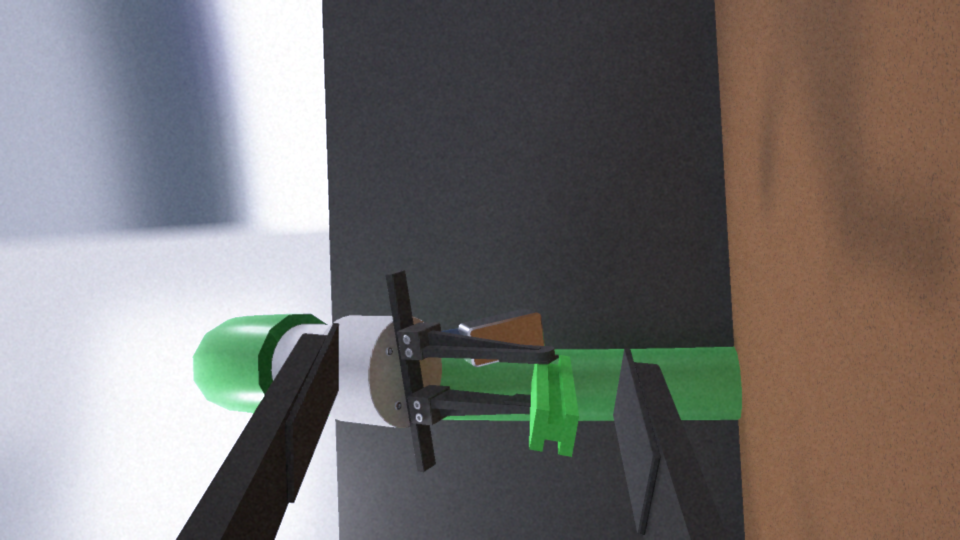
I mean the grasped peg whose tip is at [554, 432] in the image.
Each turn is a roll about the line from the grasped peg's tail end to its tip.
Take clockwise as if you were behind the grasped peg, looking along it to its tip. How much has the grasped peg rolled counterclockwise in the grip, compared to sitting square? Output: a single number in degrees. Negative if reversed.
17
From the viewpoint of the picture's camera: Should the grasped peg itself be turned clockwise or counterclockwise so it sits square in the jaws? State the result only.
Counterclockwise
